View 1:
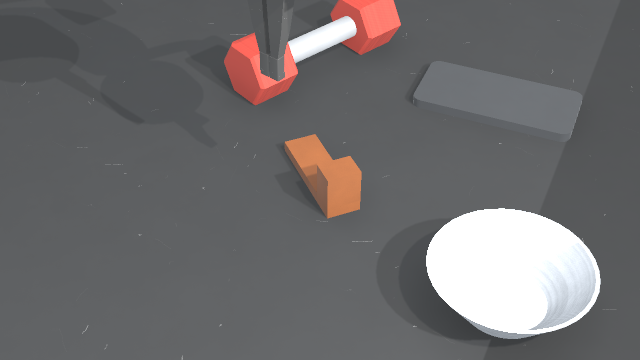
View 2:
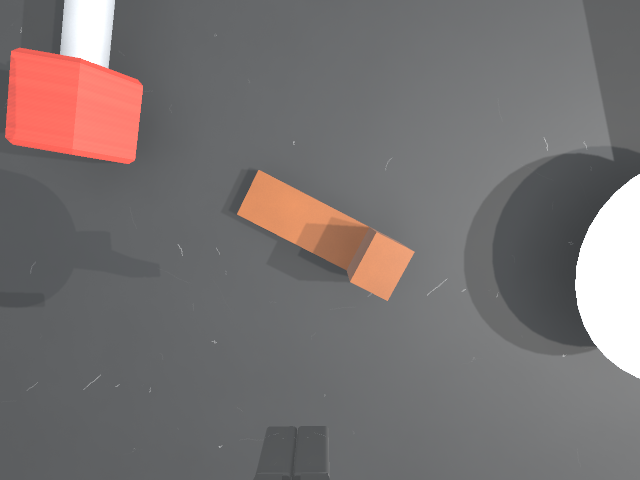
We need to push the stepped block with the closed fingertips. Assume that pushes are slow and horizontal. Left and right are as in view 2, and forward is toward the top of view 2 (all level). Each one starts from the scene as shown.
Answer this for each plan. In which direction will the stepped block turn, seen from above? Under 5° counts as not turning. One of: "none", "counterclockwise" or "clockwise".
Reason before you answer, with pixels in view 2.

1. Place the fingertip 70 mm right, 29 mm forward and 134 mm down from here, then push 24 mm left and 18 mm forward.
Center of mass: (343, 242)
Path: (416, 270) to (380, 243)
Looking along the push, its line passes 14 mm right of the center of mass.
Pushing on the right turns it counterclockwise.
Answer: counterclockwise

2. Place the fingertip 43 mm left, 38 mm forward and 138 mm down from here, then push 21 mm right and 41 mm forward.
Center of mass: (343, 242)
Path: (246, 255) to (277, 194)
Looking along the push, its line passes 53 mm left of the center of mass.
Pushing on the left turns it clockwise.
Answer: clockwise

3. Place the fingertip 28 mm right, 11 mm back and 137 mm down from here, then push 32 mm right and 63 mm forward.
Center of mass: (343, 242)
Path: (351, 326) to (401, 234)
Looking along the push, its line passes 33 mm right of the center of mass.
Pushing on the right turns it counterclockwise.
Answer: counterclockwise

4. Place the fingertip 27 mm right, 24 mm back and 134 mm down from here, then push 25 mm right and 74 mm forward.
Center of mass: (343, 242)
Path: (350, 346) to (389, 239)
Looking along the push, its line passes 29 mm right of the center of mass.
Pushing on the right turns it counterclockwise.
Answer: counterclockwise

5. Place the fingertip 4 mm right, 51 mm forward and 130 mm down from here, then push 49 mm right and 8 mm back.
Center of mass: (343, 242)
Path: (317, 237) to (391, 250)
The line of the push goes through the center of mass.
That leaves almost no lever to turn it.
Answer: none

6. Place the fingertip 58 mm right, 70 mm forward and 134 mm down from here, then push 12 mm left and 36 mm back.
Center of mass: (343, 242)
Path: (399, 208) to (380, 262)
Looking along the push, its line passes 28 mm left of the center of mass.
Pushing on the left turns it clockwise.
Answer: clockwise
